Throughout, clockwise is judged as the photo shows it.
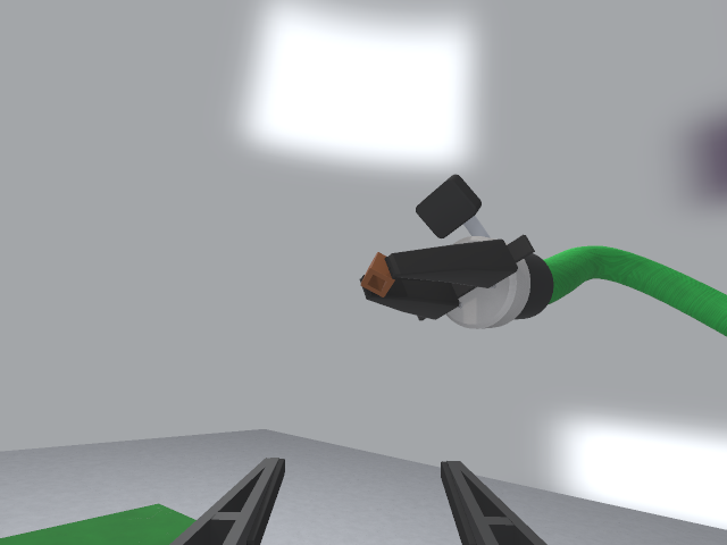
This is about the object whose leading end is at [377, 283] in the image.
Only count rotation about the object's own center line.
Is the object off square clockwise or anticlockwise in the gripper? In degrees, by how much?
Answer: Anticlockwise, 17°
